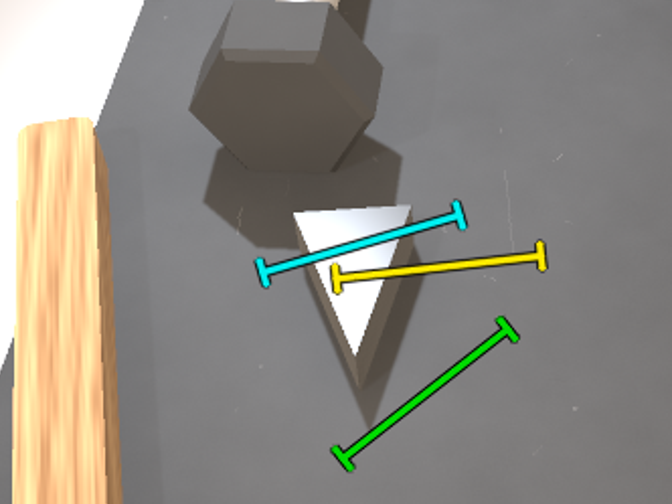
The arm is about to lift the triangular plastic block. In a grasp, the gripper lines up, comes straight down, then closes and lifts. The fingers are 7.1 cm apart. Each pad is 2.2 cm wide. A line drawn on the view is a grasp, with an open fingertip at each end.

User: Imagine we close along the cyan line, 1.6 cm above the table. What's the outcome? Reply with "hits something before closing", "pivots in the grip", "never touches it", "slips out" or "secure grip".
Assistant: secure grip
